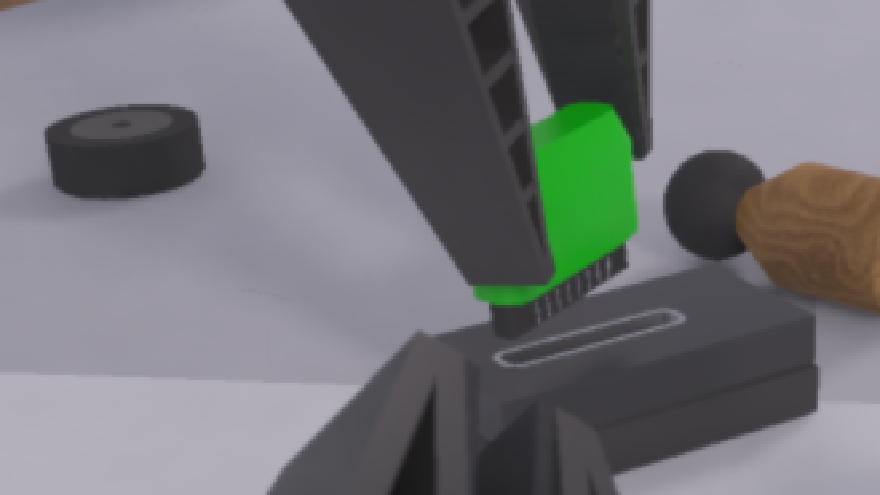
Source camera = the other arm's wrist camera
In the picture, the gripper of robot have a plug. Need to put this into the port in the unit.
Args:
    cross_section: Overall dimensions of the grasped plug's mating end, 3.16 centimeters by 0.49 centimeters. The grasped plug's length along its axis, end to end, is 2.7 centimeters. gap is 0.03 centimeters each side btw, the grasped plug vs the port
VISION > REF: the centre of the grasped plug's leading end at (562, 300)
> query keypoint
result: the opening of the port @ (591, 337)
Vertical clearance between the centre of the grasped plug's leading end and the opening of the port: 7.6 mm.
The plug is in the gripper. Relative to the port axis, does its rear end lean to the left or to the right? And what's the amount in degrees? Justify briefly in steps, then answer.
Leading end at (562, 300)
20 mm back along its center line: (548, 179)
If it were straight, that would be at (556, 177)
The difference has a component of 7.2 px to the left
At about 6.54 px/mm, that's 7.2 / 6.54 = 1.1 mm
Its rear end leans asin(1.1 / 20) = 3° that way, so its leading end points to the right
Answer: 3° left
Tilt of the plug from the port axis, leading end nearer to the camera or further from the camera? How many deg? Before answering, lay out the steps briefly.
If it were straight, the plug would be seen about 69° from end-on
It's seen about 67° from end-on
Its rear end leans 69 - 67 = 2° nearer to the camera, so its leading end points further from the camera
Answer: 2° further
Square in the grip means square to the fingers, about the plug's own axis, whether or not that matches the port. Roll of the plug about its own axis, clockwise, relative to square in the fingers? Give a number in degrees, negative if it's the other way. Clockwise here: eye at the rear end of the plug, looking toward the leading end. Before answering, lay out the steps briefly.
Across its leading end, its midline runs from (550, 297) to (575, 302)
Square in the fingers, that would run from (549, 299) to (576, 301)
So it's rolled about 12° clockwise
Answer: +12
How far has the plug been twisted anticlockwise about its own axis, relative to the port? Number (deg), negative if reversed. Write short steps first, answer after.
Across its leading end, its midline runs from (550, 297) to (575, 302)
Matched to the port, that would run from (555, 295) to (570, 304)
So it's rolled about 23° anticlockwise
Answer: +23
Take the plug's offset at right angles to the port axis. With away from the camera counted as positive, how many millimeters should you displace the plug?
2.6 mm
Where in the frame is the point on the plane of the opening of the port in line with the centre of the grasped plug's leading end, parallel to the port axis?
(565, 345)
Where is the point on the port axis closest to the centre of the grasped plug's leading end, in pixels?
(589, 293)
